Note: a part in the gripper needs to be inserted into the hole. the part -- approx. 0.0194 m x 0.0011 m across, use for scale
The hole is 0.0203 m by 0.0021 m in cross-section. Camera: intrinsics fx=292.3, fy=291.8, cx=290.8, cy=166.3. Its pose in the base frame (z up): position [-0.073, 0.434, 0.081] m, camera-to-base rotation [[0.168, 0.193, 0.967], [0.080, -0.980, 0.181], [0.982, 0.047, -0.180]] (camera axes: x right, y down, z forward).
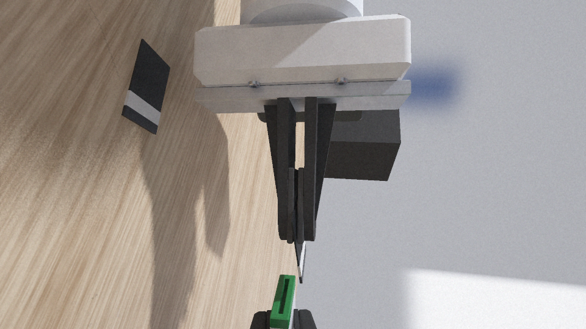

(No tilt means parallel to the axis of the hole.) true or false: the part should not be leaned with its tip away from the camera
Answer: true

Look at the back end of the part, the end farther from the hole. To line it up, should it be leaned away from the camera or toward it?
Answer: Away

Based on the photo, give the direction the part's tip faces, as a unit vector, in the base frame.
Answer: [0.65, -0.76, 0.07]

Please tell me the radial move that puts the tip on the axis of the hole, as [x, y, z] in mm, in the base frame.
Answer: [-7.3, -4.2, -7.1]

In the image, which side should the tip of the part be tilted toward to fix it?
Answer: Left

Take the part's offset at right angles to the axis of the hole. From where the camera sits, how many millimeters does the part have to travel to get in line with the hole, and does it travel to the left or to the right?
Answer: 8.5 mm, to the left

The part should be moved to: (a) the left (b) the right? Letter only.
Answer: a

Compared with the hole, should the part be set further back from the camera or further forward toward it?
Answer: Further forward

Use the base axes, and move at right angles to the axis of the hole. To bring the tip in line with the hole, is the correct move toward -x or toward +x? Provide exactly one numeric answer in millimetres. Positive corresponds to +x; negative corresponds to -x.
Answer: -7.3
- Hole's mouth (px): (283, 294)
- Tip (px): (303, 265)
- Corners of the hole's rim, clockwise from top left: (284, 278), (289, 278), (282, 313), (277, 312)
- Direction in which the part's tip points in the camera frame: [0.12, 0.87, 0.47]
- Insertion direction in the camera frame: [0.00, 0.94, 0.33]
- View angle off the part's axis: 43.0°
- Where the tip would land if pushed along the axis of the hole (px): (303, 282)
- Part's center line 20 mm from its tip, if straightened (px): (303, 225)
